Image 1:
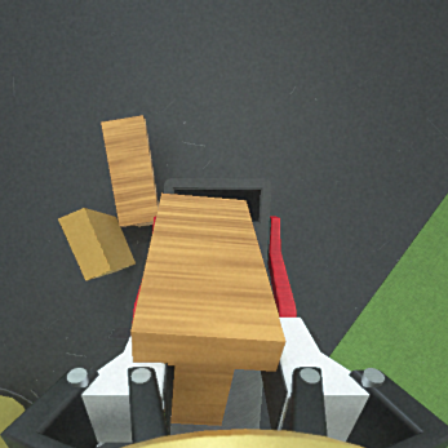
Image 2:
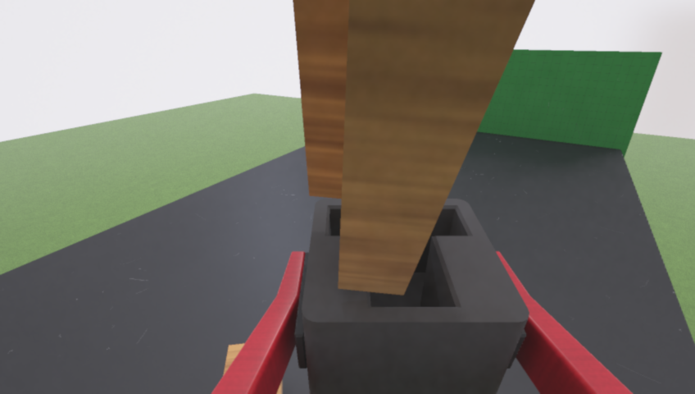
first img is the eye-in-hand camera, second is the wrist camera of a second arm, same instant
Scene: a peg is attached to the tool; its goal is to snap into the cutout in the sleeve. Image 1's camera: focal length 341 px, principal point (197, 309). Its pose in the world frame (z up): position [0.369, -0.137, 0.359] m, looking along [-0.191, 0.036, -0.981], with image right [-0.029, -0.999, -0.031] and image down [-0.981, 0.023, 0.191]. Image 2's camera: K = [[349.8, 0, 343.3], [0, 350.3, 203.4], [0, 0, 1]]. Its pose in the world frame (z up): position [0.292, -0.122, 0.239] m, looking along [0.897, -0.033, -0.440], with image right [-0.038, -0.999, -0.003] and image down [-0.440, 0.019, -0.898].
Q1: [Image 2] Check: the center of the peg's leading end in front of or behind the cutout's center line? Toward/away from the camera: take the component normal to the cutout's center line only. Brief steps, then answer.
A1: Leading end at (374, 225), cutout at (401, 246)
Gap along the axis ≈ 7.5 mm
Pushed straight in, it lands at (372, 247)
Its miss has a component of 3.3 px toward the viewer
Scale that way ≈ 2.27 px/mm
Offset = 3.3 / 2.27 = 1.5 mm
Answer: in front

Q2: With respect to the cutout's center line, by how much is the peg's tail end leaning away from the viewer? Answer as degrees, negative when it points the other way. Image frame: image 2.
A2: -21

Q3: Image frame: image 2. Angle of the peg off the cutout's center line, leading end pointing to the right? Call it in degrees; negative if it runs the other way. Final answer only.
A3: -5
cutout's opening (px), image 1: (216, 233)
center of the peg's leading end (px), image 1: (200, 235)
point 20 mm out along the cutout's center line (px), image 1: (217, 237)
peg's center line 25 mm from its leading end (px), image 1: (200, 262)
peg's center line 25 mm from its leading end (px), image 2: (385, 161)
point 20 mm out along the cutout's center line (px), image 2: (408, 184)
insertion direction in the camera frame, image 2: [0.00, 0.84, 0.54]
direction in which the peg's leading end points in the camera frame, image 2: [-0.03, 0.58, 0.81]
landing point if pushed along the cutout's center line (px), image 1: (200, 234)

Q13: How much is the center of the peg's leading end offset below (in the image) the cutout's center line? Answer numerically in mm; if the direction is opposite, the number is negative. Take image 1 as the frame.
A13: 0.2
